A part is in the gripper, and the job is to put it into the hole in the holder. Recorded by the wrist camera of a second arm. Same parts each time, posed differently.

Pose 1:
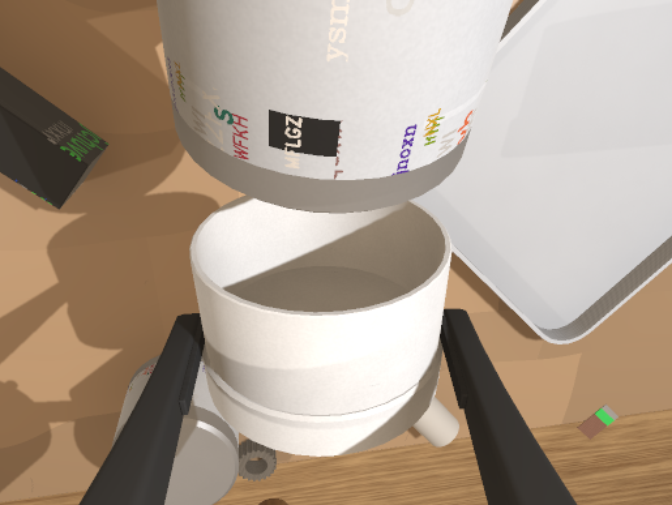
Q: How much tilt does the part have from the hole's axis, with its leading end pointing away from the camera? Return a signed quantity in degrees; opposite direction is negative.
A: 15

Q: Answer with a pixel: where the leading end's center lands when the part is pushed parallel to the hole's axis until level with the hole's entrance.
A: [323, 250]

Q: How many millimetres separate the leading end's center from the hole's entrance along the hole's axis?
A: 33 mm

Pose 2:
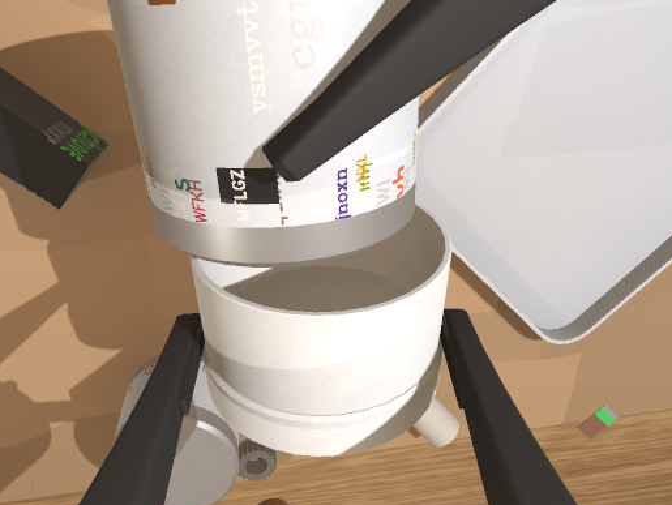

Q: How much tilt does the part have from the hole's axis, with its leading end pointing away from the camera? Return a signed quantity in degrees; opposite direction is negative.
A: -6

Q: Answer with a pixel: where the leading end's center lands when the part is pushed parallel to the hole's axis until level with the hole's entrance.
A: [288, 246]

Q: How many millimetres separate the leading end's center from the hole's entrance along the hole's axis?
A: 9 mm
